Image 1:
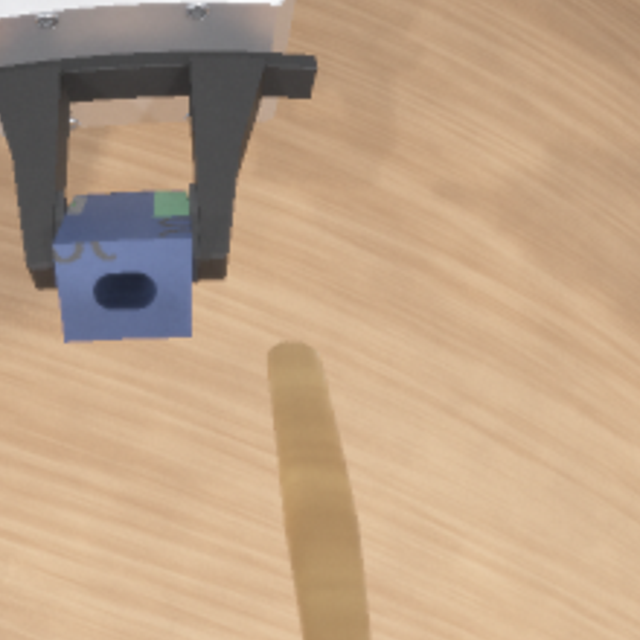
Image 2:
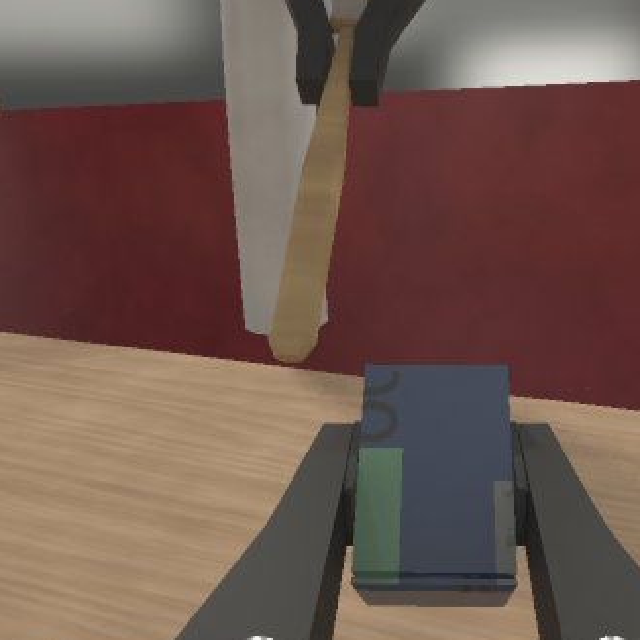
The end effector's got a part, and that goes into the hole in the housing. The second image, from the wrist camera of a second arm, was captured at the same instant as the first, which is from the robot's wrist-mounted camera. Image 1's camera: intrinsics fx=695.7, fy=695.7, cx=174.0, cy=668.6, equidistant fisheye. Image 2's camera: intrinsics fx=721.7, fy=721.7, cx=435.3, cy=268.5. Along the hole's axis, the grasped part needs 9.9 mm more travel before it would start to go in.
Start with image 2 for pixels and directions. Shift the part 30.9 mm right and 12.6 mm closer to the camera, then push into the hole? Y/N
No. Swing the part's tail end 2.9° left, pivoting on its leading end. Then make that move, and push it straight in.
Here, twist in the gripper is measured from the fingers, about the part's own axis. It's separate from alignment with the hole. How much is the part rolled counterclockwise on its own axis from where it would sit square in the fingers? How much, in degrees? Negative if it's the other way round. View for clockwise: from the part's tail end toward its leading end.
-0.1
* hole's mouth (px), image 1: (125, 291)
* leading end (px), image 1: (291, 349)
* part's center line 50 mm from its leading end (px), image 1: (320, 517)
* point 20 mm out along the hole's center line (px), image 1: (119, 335)
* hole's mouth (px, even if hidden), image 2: (437, 387)
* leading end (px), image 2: (289, 358)
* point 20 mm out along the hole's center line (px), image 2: (438, 299)
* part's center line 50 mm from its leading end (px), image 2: (322, 177)
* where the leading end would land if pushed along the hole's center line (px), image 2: (283, 402)
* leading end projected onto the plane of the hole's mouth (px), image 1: (284, 327)
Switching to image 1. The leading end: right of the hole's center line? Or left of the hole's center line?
right
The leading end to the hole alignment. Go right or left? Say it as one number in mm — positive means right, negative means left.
-31.2
